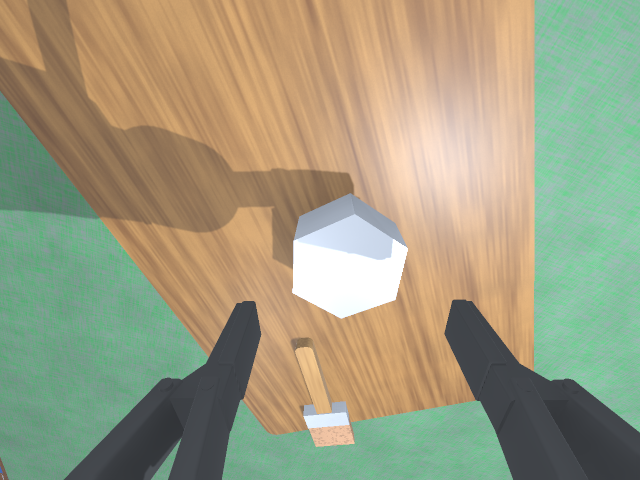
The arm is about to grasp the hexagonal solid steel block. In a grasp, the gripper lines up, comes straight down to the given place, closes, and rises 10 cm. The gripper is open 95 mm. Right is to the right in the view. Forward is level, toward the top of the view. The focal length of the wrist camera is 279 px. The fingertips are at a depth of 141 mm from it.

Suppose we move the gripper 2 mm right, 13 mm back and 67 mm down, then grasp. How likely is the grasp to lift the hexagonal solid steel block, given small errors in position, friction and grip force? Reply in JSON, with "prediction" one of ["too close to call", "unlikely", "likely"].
{"prediction": "too close to call"}

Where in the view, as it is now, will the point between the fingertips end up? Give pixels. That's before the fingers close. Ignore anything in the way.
(346, 266)

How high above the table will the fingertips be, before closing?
32 mm
